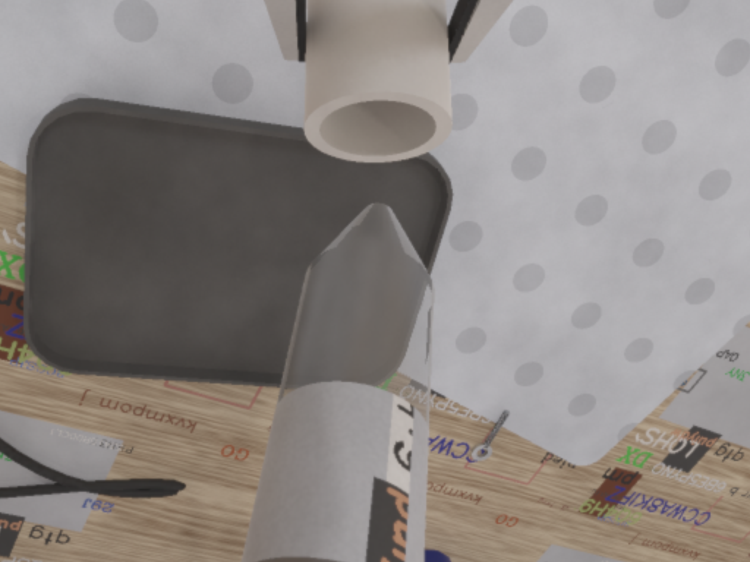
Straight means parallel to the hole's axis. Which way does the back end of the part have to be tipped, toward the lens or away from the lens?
Away from the lens
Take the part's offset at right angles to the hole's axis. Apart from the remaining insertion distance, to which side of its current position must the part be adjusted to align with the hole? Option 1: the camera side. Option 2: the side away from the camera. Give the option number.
1
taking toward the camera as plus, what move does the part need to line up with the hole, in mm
+1.6 mm
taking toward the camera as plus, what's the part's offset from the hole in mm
-1.6 mm
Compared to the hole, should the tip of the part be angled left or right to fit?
Left.
